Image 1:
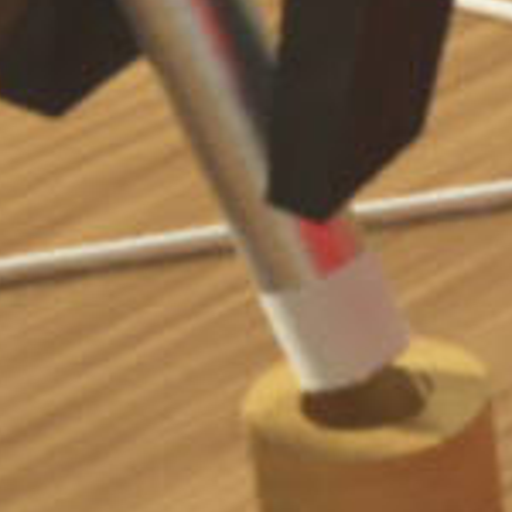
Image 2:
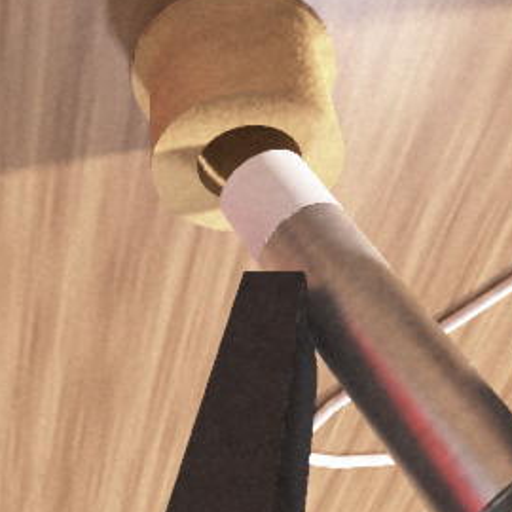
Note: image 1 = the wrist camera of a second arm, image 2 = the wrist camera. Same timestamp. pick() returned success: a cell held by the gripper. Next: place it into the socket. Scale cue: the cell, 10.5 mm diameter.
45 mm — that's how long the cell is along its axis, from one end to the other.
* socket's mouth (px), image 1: (366, 397)
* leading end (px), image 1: (359, 364)
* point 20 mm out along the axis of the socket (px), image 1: (338, 195)
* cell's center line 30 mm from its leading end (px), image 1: (214, 57)
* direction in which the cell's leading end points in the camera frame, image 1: [0.35, 0.88, 0.31]
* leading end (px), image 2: (261, 185)
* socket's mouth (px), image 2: (250, 164)
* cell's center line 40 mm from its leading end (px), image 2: (481, 475)
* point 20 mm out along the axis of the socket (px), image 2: (271, 305)
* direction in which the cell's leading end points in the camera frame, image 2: [-0.57, -0.54, 0.62]
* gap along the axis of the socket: 3 mm
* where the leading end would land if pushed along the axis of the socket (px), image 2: (259, 169)
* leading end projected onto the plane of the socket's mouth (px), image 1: (362, 390)
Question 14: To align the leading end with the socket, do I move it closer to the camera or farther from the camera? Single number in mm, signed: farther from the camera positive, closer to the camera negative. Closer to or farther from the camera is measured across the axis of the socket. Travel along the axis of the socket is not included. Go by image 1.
-1
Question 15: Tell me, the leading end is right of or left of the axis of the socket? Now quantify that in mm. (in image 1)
0 mm
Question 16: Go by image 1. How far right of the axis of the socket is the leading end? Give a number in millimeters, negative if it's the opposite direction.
0
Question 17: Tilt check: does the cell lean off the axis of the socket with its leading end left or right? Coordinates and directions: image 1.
right
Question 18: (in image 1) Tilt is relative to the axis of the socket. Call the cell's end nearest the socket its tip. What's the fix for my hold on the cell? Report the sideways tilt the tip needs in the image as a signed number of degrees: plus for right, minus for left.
-16.4°
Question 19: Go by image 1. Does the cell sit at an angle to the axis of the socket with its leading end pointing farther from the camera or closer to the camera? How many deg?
closer, 12.3 deg
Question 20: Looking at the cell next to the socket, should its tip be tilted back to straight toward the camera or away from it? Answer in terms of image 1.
Its tip should be tilted back away from the camera.
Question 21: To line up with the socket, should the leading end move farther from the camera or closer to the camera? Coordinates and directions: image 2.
closer
